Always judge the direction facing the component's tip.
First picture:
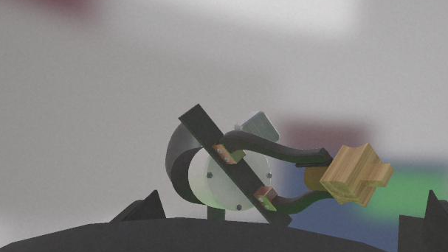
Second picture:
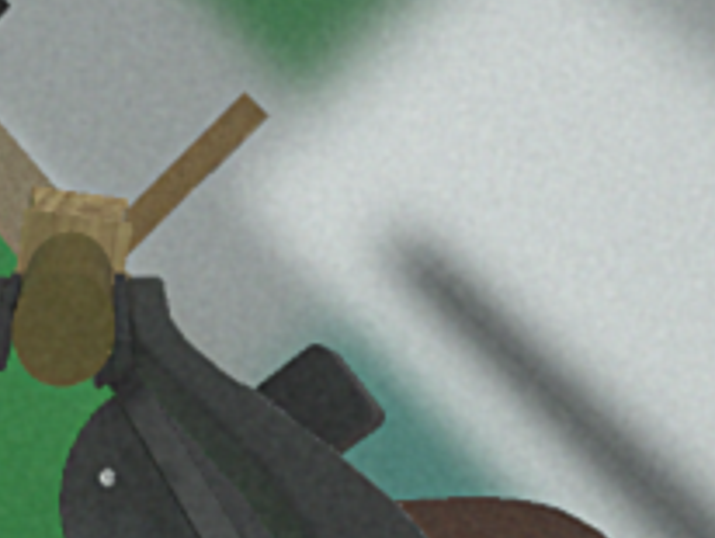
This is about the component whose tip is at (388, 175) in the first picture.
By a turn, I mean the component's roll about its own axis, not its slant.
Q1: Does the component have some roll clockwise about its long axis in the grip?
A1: no
